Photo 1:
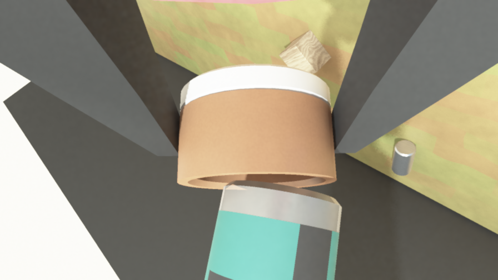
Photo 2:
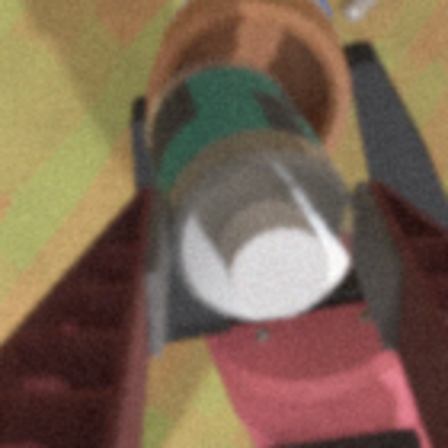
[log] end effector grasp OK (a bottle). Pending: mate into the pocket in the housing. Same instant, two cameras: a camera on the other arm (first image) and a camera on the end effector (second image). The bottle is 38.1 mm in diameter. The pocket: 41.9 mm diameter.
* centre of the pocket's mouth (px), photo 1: (256, 182)
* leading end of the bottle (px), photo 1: (282, 192)
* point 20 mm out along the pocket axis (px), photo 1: (257, 244)
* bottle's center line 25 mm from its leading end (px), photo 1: (269, 272)
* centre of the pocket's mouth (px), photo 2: (247, 104)
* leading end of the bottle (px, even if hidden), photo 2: (218, 127)
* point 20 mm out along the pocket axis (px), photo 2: (246, 134)
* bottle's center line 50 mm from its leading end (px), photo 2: (254, 212)
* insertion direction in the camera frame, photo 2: [0.10, -0.51, 0.85]
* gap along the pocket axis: 3.4 mm
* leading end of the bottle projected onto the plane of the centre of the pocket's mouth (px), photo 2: (219, 122)
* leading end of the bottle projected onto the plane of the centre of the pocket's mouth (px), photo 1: (281, 181)
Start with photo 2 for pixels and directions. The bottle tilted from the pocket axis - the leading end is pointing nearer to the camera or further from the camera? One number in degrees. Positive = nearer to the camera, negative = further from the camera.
-2
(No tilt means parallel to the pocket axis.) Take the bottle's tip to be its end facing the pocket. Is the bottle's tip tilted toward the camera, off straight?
No.
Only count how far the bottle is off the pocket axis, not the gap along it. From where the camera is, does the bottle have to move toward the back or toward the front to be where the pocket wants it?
front
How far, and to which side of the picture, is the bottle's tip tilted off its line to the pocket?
11° to the left
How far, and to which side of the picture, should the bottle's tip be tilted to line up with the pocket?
11° to the right
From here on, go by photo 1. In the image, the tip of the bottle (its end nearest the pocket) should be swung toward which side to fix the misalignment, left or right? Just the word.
left
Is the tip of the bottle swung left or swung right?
It's swung right.
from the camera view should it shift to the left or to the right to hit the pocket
to the left
